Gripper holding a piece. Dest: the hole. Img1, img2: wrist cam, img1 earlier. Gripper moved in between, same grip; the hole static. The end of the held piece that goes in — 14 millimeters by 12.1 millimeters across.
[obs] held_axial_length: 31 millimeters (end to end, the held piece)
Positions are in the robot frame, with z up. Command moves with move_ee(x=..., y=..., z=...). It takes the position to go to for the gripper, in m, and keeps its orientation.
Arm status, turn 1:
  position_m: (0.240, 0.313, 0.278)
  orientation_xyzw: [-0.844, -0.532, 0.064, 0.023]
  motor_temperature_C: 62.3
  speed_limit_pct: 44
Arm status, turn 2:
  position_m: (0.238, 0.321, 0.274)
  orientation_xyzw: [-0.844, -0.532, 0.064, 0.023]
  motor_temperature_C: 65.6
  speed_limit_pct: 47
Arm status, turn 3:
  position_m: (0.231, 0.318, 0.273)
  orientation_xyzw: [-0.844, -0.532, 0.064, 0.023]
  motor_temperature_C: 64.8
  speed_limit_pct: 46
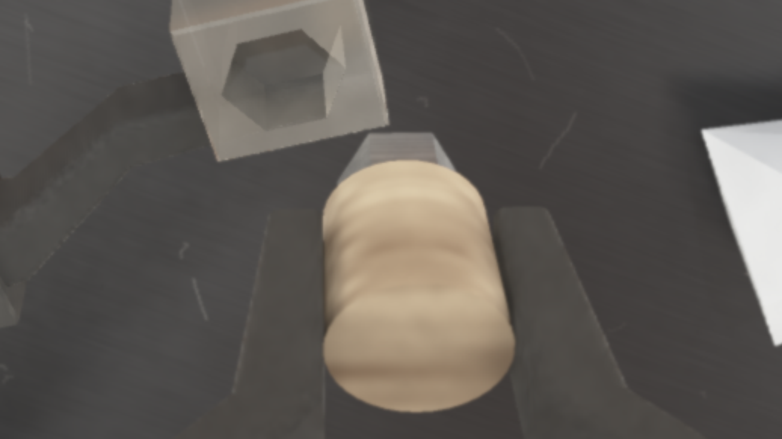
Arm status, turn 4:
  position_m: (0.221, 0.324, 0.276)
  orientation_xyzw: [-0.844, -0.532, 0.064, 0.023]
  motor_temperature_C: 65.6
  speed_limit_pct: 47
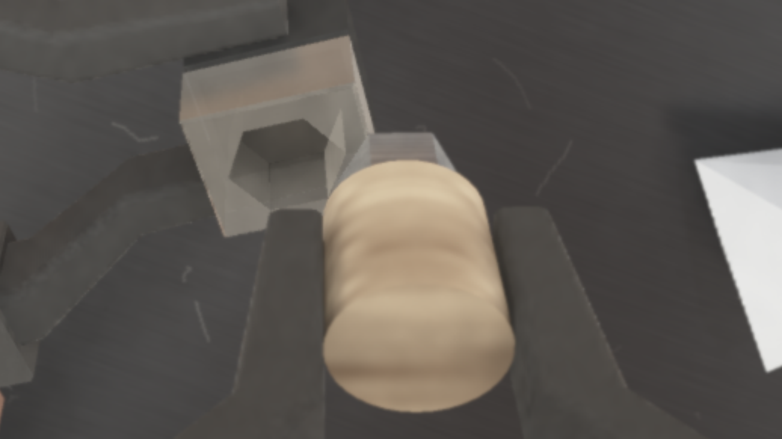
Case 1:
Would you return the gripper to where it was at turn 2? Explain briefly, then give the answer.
Now at (0.221, 0.324, 0.276)
Move by (0.017, -0.003, -0.002)
x: 0.221 + 0.017 = 0.238
y: 0.324 - 0.003 = 0.321
z: 0.276 - 0.002 = 0.274
Answer: move_ee(x=0.238, y=0.321, z=0.274)

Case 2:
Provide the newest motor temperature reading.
65.6 C
